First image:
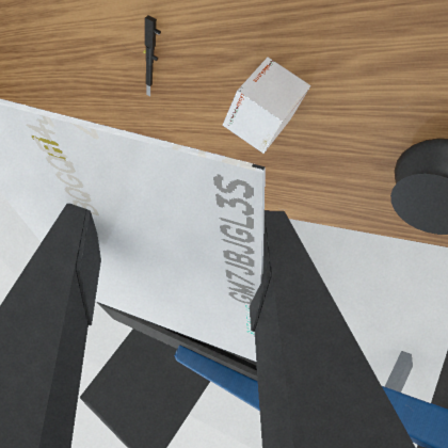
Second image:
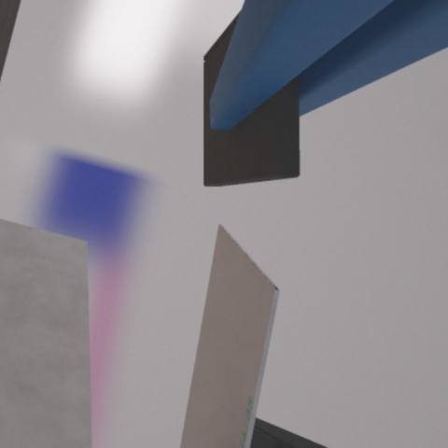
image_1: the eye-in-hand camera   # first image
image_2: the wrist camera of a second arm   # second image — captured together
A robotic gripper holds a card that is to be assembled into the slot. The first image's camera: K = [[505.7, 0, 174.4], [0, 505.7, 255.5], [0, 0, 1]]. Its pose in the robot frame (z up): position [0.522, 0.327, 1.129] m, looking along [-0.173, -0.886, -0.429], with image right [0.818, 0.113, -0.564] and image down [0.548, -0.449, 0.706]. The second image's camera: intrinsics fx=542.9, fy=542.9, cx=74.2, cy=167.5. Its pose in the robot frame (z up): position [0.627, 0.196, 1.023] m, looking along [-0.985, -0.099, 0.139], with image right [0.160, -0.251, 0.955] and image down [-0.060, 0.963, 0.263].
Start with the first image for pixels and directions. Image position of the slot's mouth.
(181, 333)
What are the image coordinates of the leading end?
(168, 326)
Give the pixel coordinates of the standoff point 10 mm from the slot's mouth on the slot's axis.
(181, 329)
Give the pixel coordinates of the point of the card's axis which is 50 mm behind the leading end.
(128, 244)
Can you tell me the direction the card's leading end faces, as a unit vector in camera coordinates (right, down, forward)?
[0.14, 0.44, 0.88]
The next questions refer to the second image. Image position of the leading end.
(243, 249)
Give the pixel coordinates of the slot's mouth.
(240, 183)
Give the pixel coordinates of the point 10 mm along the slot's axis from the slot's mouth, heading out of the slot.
(241, 227)
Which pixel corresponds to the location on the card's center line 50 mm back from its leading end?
(207, 445)
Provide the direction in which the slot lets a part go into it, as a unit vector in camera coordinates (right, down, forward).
[0.01, -1.00, 0.06]
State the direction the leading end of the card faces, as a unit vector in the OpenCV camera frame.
[0.13, -0.98, -0.13]
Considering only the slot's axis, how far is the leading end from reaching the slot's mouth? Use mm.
15.4 mm
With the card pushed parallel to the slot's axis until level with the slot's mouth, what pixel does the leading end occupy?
(242, 183)
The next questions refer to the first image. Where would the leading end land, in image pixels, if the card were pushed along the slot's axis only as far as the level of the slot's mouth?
(170, 333)
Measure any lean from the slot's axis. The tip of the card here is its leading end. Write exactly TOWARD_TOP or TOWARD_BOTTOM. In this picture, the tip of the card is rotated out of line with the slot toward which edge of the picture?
TOWARD_BOTTOM
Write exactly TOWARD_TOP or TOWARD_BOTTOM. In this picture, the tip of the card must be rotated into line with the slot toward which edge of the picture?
TOWARD_TOP
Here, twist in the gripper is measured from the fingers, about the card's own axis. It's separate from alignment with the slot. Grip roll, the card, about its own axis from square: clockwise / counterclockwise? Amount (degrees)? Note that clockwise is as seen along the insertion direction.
Clockwise, 22°
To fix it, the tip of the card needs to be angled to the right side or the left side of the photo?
It needs to be angled to the left side.
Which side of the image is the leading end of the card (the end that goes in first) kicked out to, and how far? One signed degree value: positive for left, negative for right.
-7°
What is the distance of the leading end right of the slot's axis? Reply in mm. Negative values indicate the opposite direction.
-3.6
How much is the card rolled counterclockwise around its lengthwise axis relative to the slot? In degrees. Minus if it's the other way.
2
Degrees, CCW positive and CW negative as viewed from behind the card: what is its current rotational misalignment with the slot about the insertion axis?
2°
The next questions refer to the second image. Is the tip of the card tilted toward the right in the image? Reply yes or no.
yes
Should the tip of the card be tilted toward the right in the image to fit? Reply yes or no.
no
